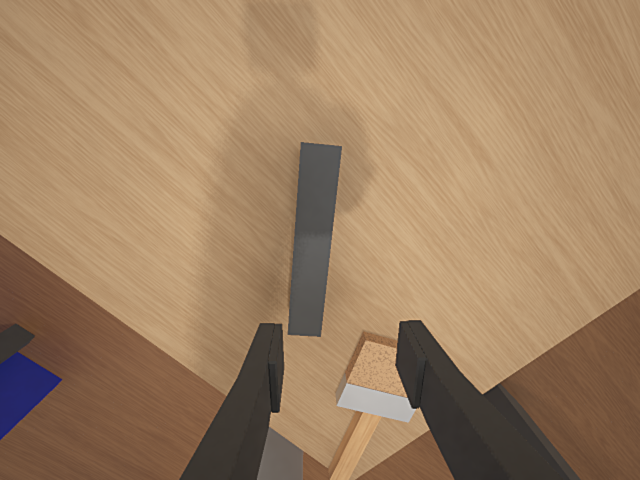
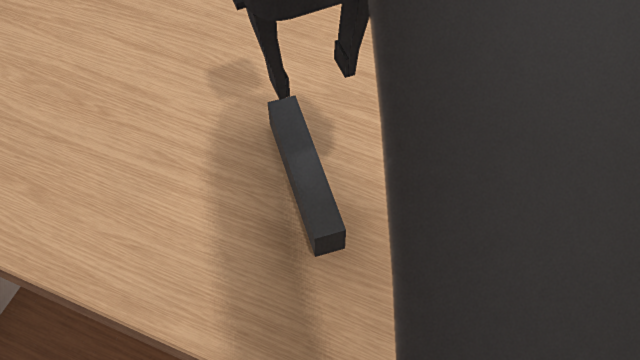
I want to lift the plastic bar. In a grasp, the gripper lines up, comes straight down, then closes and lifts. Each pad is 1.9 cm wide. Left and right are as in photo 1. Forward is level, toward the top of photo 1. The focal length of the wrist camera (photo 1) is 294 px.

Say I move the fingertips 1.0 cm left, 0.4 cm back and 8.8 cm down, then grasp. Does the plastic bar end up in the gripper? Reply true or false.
false

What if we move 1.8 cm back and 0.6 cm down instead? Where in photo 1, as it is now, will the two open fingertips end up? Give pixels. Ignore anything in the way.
(286, 375) and (388, 373)

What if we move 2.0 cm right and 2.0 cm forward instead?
(342, 292) and (461, 290)

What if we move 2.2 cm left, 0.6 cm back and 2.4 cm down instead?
(236, 321) and (328, 319)

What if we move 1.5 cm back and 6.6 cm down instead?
(294, 291) and (362, 290)

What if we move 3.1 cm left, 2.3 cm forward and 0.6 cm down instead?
(188, 277) and (305, 275)

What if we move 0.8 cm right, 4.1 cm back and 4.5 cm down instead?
(309, 354) and (382, 352)

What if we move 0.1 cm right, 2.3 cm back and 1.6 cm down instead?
(290, 367) and (383, 365)

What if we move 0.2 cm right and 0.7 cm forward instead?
(287, 329) and (403, 326)
